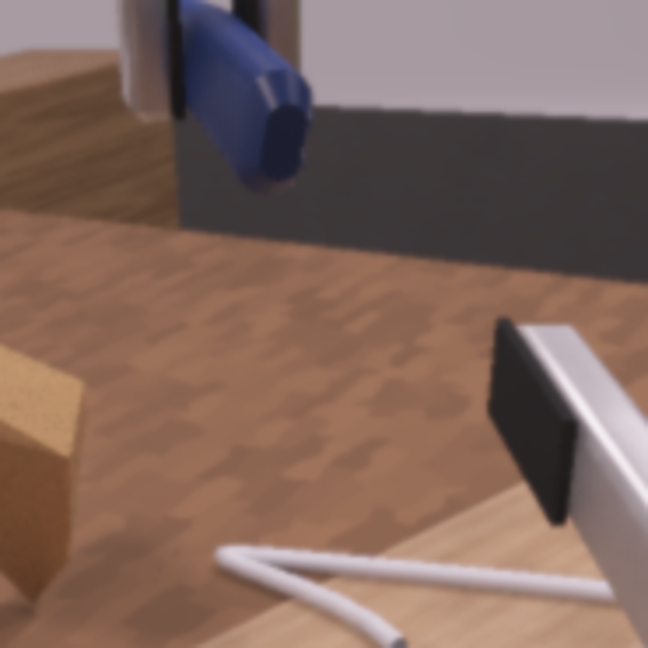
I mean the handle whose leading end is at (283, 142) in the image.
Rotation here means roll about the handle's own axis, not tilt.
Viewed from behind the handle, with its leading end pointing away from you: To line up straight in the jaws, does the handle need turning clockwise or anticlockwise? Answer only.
Clockwise

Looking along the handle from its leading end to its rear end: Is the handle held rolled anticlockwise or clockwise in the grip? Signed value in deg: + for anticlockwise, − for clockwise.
-12

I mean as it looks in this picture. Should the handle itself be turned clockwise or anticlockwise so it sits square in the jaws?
Anticlockwise
